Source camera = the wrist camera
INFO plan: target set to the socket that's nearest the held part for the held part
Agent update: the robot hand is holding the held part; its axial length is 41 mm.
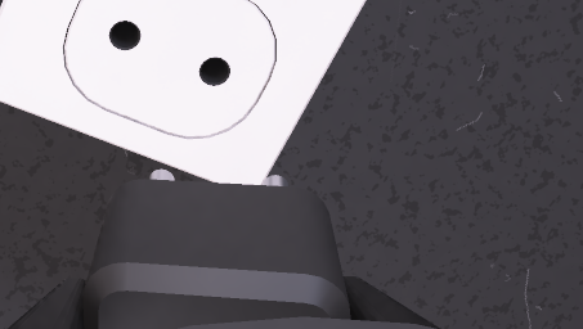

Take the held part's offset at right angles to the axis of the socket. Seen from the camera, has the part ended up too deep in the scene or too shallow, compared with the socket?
Too deep

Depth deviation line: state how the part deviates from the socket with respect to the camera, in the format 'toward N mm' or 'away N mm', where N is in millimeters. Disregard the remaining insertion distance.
away 14 mm

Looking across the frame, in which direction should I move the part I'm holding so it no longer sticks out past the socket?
To the left.

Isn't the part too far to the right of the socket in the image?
Yes

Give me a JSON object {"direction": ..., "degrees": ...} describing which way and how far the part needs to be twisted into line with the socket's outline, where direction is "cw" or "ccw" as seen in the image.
{"direction": "cw", "degrees": 24}

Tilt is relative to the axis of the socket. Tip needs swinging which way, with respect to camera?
Toward the camera.

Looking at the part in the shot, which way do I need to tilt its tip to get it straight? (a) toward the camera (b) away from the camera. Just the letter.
a

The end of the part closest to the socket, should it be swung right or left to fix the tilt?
It should be swung left.

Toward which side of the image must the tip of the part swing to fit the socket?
Left

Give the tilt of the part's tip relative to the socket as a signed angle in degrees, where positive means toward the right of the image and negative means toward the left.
+7°
